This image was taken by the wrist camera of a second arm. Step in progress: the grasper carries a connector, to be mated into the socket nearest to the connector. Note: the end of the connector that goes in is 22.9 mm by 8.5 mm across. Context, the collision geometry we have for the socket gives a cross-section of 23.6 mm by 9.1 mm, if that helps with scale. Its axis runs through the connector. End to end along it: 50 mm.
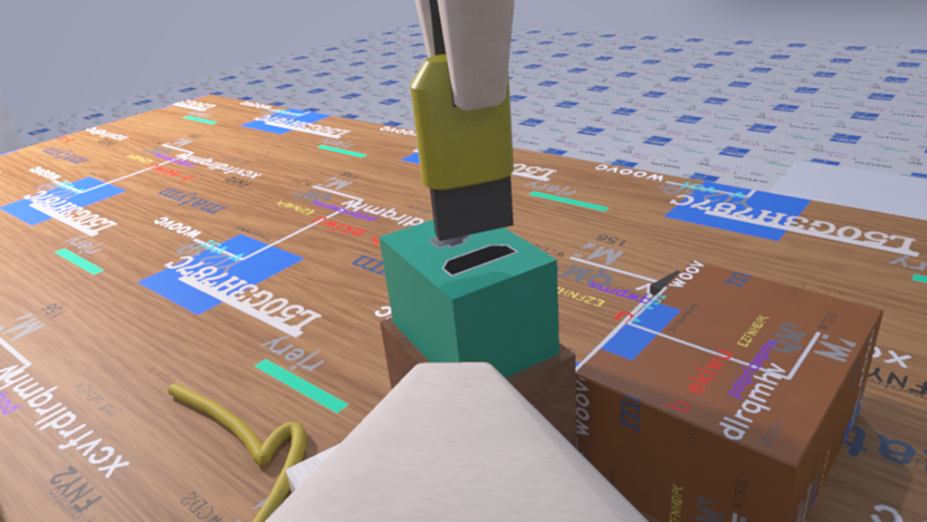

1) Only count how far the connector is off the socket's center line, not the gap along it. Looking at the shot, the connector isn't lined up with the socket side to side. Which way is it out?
Left

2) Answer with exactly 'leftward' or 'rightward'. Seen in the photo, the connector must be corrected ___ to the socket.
rightward

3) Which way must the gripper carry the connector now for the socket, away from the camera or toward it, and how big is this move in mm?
Away from the camera, 5 mm.

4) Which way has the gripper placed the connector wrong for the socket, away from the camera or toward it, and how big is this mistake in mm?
Toward the camera, 5 mm.

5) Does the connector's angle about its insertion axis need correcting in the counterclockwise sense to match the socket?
Yes.
